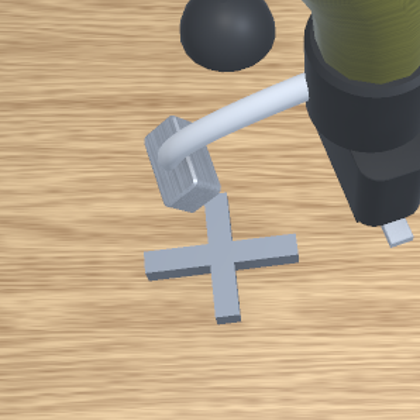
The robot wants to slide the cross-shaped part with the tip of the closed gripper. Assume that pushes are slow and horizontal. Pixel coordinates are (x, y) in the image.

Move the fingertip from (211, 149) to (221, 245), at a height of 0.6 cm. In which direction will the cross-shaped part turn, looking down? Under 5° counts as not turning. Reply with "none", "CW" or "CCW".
none
